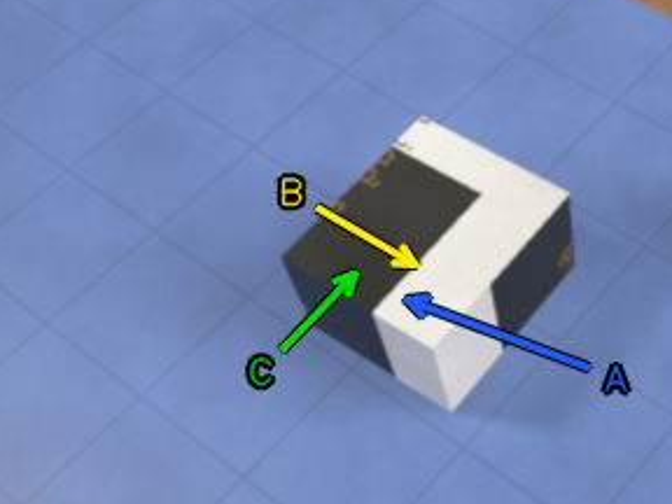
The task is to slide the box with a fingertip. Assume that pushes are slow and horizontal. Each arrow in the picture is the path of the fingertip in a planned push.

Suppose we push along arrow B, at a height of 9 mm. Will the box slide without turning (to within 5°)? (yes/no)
yes
